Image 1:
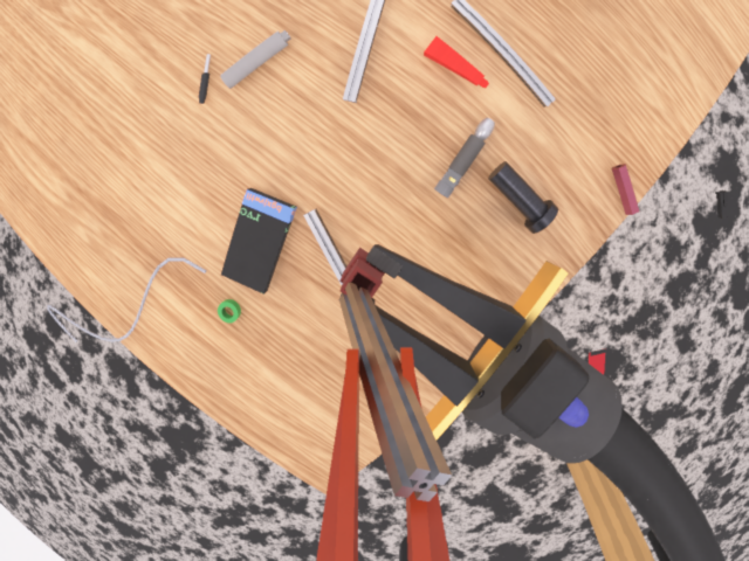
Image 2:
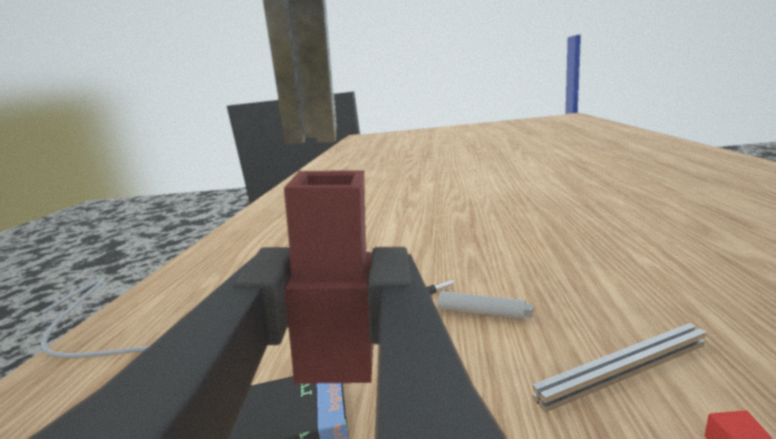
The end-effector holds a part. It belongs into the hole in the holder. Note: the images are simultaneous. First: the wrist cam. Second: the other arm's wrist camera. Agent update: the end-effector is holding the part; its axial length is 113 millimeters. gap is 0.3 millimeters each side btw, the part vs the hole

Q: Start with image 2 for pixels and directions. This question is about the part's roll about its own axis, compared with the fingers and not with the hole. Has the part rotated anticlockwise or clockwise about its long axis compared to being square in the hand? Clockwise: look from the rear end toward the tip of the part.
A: clockwise

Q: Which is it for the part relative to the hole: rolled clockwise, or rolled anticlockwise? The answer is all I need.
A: anticlockwise

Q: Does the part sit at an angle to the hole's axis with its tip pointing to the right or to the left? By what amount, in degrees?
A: right, 2.4°

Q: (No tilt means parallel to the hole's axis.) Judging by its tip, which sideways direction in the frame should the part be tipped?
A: Left

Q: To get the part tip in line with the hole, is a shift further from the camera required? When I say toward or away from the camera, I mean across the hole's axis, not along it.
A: no

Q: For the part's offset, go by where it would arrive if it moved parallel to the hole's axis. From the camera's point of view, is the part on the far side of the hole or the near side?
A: The far side

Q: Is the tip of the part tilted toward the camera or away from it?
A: away

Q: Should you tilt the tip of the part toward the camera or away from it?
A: toward
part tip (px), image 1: (353, 295)
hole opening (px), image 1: (360, 287)
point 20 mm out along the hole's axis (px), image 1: (359, 298)
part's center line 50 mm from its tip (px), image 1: (372, 349)
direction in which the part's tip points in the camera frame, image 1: [-0.19, -0.36, 0.92]
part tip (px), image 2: (311, 133)
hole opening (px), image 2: (327, 178)
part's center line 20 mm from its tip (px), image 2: (299, 29)
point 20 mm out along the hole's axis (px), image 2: (321, 79)
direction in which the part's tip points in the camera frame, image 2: [-0.01, 0.84, 0.55]
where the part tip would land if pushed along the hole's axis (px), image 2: (314, 176)
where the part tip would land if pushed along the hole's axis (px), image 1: (354, 289)
